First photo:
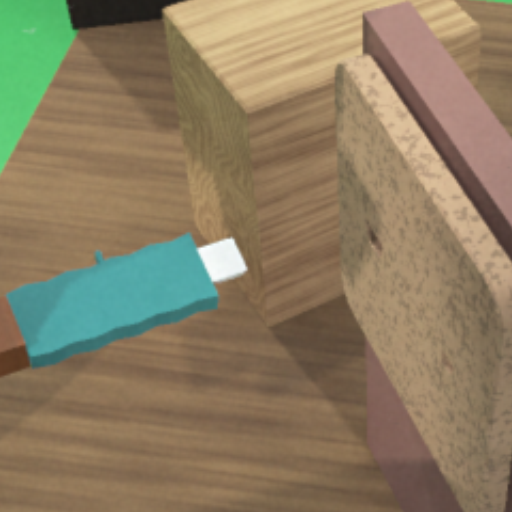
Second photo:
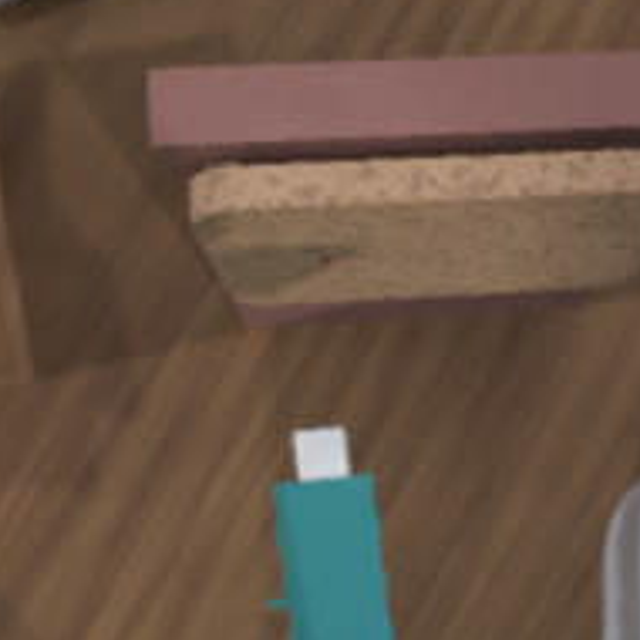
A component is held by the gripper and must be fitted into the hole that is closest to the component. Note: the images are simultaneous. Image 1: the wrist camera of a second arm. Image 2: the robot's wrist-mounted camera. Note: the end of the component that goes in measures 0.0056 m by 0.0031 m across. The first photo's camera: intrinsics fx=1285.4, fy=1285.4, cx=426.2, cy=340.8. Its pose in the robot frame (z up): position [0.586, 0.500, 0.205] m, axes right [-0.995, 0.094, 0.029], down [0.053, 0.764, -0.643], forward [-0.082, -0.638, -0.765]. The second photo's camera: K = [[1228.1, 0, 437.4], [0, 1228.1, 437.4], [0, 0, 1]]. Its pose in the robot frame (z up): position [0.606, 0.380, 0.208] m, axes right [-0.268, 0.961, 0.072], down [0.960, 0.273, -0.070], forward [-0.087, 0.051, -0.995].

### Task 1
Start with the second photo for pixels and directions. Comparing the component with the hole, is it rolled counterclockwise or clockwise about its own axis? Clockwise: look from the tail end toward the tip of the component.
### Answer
Clockwise

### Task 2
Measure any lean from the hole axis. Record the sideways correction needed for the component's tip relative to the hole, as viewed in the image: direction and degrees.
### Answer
Right, 3°

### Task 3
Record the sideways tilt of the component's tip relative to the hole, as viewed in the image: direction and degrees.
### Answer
Left, 3°

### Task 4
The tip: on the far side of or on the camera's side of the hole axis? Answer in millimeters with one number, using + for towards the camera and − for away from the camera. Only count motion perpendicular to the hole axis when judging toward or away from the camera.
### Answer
0.3

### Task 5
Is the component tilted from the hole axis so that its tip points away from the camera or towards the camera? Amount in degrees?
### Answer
1 degree away

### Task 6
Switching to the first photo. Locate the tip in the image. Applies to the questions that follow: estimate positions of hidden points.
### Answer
[239, 258]

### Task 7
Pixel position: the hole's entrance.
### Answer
[373, 241]

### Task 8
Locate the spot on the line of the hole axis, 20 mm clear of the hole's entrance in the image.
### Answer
[240, 281]

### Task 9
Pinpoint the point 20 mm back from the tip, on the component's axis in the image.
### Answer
[101, 304]

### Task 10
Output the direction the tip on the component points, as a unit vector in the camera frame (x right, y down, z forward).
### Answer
[0.88, -0.33, 0.34]

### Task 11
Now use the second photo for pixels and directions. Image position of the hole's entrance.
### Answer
[341, 260]

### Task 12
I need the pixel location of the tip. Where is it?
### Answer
[315, 431]

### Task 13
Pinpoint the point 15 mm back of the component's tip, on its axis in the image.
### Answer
[332, 568]

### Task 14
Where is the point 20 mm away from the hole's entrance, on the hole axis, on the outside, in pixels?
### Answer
[352, 440]

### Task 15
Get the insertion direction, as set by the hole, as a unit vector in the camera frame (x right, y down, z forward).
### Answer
[-0.07, -1.00, 0.07]

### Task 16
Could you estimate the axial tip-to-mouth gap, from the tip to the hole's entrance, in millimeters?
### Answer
18.8

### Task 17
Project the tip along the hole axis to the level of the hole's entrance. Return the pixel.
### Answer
[305, 261]

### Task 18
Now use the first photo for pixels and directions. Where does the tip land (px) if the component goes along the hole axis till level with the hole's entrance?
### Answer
[363, 221]
